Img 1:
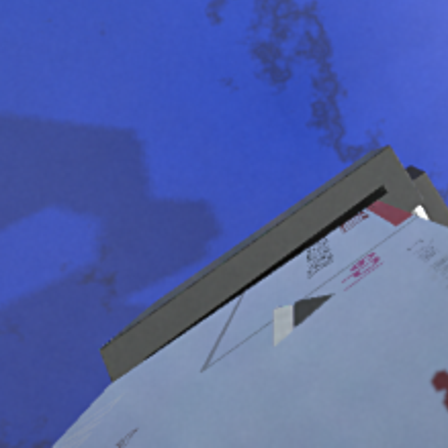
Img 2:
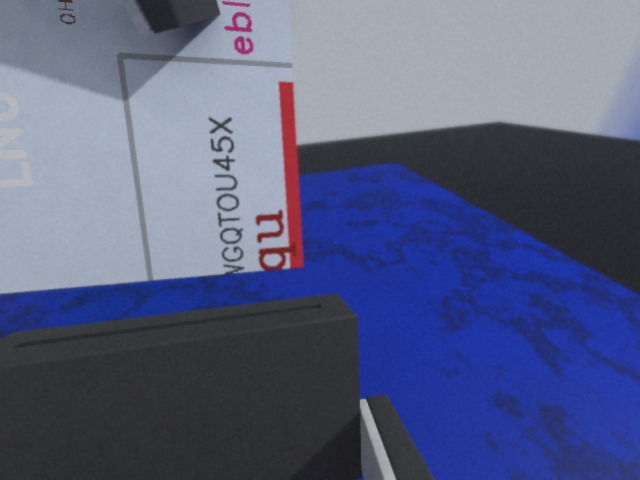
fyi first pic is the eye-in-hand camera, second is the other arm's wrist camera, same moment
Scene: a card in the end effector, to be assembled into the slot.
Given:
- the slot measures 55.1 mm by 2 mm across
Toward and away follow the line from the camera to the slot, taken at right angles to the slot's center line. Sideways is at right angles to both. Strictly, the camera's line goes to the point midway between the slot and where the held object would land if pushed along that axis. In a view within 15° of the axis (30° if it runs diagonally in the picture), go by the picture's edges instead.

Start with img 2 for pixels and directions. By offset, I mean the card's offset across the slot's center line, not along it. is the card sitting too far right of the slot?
no
